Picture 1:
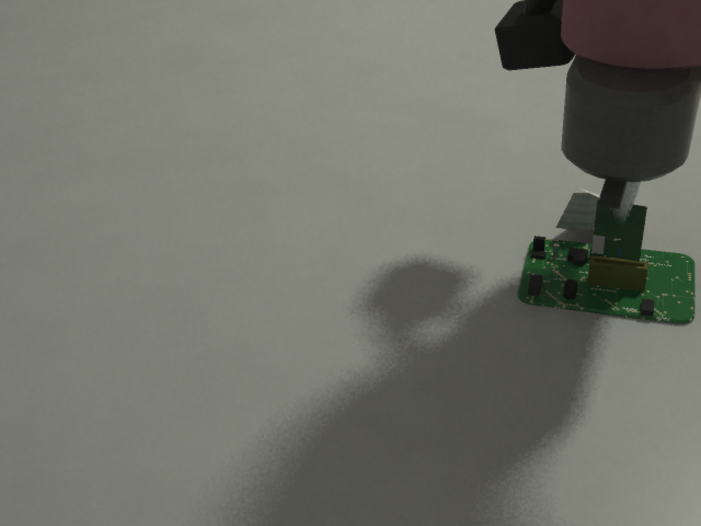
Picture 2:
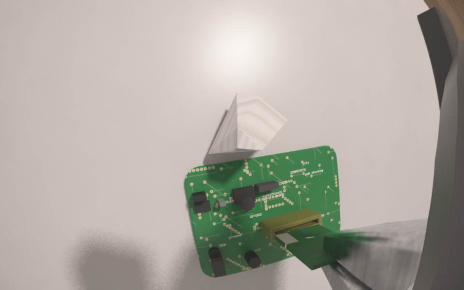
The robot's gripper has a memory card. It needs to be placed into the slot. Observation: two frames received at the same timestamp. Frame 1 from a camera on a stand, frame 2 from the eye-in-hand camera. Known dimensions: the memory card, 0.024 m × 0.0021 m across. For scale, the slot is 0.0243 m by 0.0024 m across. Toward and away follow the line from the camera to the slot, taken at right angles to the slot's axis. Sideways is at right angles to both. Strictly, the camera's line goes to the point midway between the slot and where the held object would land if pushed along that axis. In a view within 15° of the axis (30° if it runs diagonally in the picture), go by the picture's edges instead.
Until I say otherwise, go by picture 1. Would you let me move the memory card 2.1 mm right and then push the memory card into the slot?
No. Turn the memory card 5 degrees counterclockwise, as seen from its rear end. Then make that move, and push it straight in.
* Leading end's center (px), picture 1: [615, 257]
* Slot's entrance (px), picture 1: [619, 262]
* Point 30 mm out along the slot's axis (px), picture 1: [625, 212]
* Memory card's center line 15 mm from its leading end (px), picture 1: [618, 232]
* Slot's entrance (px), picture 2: [298, 227]
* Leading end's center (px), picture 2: [297, 231]
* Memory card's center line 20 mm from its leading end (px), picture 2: [321, 246]
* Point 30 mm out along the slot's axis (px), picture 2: [336, 250]
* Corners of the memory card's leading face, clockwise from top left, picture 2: [274, 234], [318, 224], [318, 227], [274, 238]
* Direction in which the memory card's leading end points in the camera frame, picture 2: [-0.23, 0.02, 0.97]
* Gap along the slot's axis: 2.9 mm
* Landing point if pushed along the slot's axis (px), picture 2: [294, 229]
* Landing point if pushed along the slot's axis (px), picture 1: [614, 261]
